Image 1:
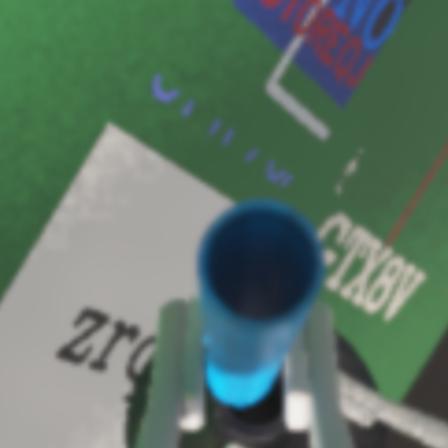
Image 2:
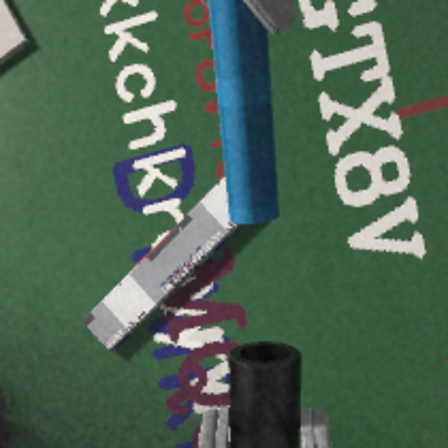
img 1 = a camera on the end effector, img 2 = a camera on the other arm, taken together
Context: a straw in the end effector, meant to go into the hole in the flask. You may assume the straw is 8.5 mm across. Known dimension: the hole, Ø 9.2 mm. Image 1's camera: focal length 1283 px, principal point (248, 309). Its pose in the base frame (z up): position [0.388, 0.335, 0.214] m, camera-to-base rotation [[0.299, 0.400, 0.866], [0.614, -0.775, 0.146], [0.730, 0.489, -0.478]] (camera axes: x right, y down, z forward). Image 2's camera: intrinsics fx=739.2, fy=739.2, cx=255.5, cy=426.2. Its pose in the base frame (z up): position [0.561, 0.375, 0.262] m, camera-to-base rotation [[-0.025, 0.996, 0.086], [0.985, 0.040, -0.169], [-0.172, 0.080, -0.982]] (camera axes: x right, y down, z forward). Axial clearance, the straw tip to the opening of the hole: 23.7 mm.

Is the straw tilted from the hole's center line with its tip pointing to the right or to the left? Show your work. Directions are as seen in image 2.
Tip at (254, 217)
30 mm back along its center line: (238, 14)
If it were straight, that would be at (253, 14)
The difference has a component of 15.6 px to the left
At about 6.66 px/mm, that's 15.6 / 6.66 = 2.3 mm
Its back end leans asin(2.3 / 30) = 4° that way, so its tip points to the right
=> right

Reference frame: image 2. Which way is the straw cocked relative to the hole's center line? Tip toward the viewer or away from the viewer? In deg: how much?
away, 4°

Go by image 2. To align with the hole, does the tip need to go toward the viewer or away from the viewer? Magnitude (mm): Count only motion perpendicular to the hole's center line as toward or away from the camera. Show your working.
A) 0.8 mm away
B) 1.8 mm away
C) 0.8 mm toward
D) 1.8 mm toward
Tip at (254, 217), hole at (265, 353)
Gap along the axis ≈ 23.7 mm
Pushed straight in, it lands at (254, 349)
Its miss has a component of 3.4 px away from the viewer
Scale that way ≈ 1.89 px/mm
Offset = 3.4 / 1.89 = 1.8 mm
=> D
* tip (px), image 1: (240, 371)
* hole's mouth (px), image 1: (257, 395)
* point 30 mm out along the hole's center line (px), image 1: (259, 355)
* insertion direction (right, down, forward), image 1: [0.00, 0.23, 0.97]
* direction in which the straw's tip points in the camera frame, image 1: [-0.02, 0.13, 0.99]
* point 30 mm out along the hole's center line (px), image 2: (266, 179)
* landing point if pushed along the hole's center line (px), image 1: (240, 400)
